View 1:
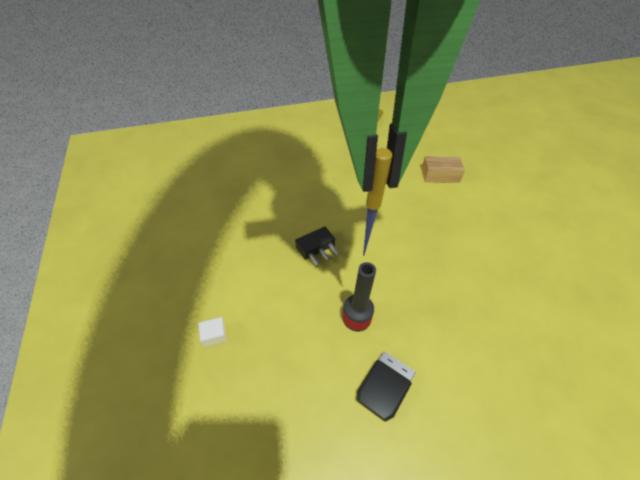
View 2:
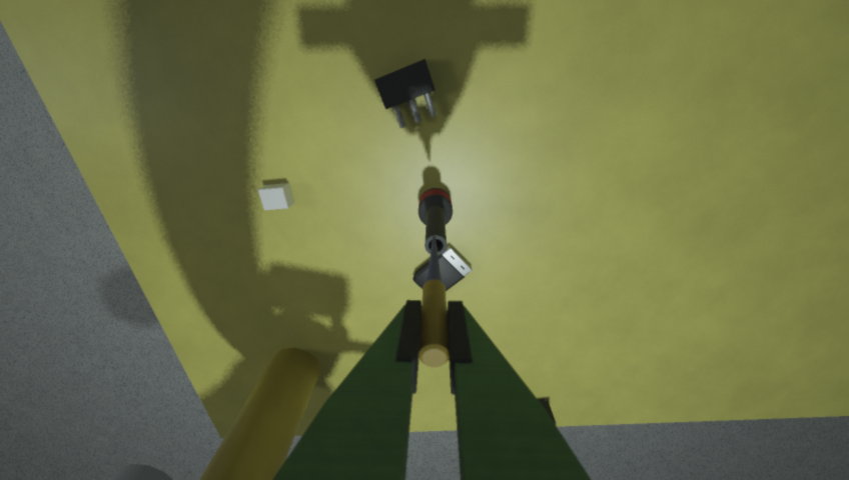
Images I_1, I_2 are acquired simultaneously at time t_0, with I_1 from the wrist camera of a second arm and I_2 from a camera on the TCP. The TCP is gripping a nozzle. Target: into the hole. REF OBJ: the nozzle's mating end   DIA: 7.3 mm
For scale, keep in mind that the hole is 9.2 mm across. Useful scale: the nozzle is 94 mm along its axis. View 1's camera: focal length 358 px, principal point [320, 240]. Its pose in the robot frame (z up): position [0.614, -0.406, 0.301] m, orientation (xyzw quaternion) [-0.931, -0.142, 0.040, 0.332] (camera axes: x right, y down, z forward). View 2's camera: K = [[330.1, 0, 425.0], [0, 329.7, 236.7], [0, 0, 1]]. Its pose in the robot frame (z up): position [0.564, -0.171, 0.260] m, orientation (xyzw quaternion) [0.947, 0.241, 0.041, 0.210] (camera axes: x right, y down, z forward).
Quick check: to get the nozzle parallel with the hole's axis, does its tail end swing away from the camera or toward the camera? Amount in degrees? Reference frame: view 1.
0°
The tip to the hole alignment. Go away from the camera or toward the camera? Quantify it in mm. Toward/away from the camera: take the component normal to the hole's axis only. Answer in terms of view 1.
toward, 7.4 mm
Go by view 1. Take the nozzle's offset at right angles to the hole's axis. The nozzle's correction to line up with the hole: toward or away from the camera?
Toward
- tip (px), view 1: [363, 255]
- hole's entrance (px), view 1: [367, 269]
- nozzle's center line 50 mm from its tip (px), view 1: [372, 208]
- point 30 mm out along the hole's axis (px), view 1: [372, 244]
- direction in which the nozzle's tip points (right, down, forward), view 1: [-0.02, 0.63, 0.78]
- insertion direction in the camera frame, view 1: [-0.02, 0.63, 0.78]
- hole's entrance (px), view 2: [435, 245]
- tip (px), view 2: [434, 236]
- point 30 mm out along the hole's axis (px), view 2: [436, 270]
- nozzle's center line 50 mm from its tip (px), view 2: [434, 283]
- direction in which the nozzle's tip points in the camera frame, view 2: [0.02, -0.42, 0.91]
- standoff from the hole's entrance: 6.2 mm
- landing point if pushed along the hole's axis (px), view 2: [434, 232]
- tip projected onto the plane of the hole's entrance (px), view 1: [362, 260]
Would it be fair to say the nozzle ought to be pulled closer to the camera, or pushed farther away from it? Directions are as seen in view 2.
pushed
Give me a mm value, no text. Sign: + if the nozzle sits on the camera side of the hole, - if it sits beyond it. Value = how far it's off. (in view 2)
8.7
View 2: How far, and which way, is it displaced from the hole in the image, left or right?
1.0 mm left
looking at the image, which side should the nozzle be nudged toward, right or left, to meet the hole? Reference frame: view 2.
right
